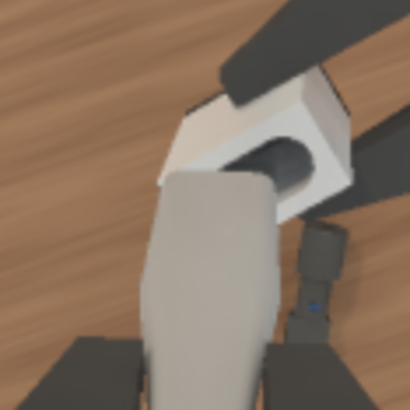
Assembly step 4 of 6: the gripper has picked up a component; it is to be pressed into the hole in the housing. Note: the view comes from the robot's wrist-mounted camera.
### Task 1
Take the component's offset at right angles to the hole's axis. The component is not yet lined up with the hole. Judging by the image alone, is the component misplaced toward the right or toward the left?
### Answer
Toward the left

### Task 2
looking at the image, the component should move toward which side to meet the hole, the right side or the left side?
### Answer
the right side

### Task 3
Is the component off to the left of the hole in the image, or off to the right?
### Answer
It's off to the left.

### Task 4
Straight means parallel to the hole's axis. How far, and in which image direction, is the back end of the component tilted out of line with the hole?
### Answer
3.1° to the right

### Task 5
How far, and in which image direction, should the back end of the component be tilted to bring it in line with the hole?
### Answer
3.1° to the left

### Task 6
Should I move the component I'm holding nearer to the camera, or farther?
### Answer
I should move it farther.

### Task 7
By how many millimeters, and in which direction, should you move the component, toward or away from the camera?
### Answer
3 mm away from the camera

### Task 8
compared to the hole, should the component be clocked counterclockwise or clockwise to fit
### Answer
counterclockwise

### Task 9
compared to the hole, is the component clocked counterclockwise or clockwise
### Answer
clockwise

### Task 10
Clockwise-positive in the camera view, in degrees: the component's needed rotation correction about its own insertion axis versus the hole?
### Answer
-33.8°
